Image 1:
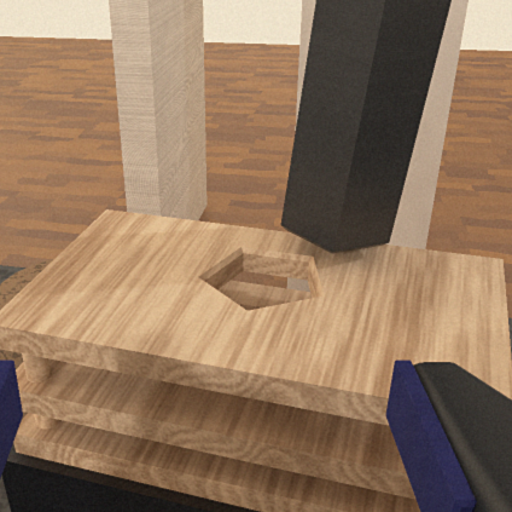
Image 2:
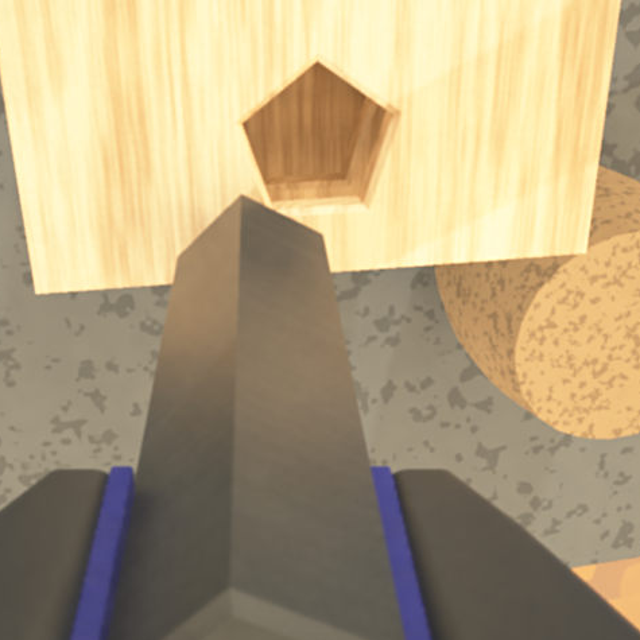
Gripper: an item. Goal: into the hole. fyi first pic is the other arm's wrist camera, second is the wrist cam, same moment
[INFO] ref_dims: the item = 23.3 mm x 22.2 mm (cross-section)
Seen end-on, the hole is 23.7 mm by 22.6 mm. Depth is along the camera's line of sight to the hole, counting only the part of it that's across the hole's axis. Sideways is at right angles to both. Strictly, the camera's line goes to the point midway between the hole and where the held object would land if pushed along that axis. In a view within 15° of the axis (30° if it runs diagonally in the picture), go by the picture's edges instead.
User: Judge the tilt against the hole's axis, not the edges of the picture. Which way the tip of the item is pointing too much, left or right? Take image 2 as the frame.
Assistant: It points too much to the right.

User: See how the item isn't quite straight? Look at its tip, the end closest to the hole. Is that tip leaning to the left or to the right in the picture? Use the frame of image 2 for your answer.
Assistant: Right

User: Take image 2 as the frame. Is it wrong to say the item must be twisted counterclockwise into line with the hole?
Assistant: Yes

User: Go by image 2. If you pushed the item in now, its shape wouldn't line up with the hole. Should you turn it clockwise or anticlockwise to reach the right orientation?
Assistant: Turn it clockwise.

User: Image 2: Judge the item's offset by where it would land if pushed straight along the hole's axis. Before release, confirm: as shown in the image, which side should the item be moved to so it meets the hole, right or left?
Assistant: Right

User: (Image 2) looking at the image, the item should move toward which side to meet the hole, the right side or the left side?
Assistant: the right side

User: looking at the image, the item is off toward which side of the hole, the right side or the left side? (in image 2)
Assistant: the left side

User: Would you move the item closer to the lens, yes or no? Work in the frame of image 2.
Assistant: Yes

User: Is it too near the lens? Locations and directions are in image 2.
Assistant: No

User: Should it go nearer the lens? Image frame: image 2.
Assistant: Yes
